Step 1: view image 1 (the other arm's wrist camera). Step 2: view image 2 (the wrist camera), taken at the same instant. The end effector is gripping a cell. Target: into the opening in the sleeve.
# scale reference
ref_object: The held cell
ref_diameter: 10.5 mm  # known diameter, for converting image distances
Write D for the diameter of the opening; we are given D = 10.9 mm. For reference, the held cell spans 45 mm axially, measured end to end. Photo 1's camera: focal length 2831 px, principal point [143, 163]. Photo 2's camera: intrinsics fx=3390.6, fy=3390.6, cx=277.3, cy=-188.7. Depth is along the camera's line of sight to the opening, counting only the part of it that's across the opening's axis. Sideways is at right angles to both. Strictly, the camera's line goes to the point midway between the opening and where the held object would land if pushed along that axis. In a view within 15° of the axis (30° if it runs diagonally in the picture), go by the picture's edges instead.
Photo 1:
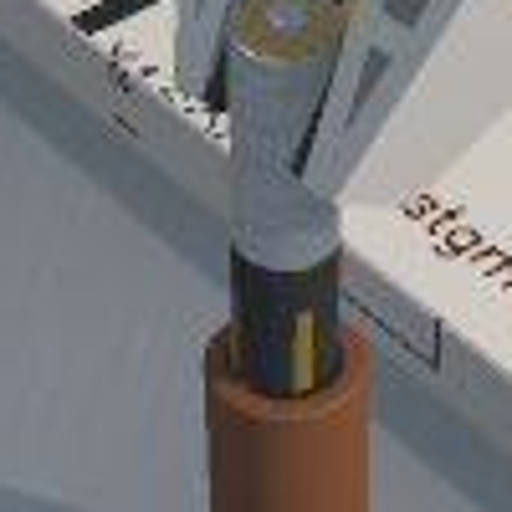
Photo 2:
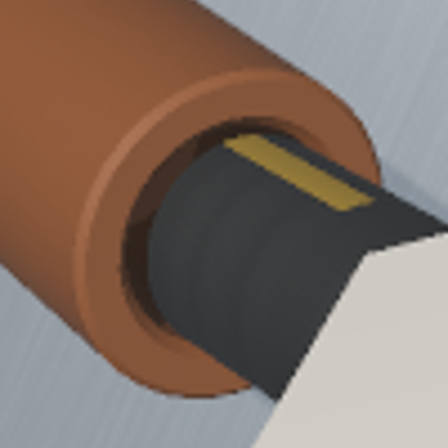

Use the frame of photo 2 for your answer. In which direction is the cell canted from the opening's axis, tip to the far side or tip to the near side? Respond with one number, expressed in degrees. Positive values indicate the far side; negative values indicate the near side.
3
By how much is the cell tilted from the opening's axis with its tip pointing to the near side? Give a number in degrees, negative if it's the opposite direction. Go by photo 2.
-3
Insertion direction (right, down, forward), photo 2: [-0.48, -0.26, 0.84]
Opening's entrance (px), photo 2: [236, 238]
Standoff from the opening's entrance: 0.5 mm
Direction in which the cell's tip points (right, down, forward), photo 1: [0.03, 0.72, 0.70]
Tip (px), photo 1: [283, 355]
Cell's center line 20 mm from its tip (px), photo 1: [285, 213]
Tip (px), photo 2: [244, 241]
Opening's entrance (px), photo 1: [285, 358]
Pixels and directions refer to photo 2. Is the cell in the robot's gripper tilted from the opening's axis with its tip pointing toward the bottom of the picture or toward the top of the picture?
Down
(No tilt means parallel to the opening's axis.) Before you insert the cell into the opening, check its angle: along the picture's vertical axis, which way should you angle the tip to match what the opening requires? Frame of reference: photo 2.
Up
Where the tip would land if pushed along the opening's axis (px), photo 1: [284, 359]
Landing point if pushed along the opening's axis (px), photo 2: [238, 237]
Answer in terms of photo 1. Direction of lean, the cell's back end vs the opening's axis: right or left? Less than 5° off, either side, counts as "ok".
ok
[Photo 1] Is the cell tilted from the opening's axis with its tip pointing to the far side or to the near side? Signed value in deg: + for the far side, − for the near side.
4
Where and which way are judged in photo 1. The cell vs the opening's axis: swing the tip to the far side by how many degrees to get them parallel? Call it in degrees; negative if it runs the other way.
-4
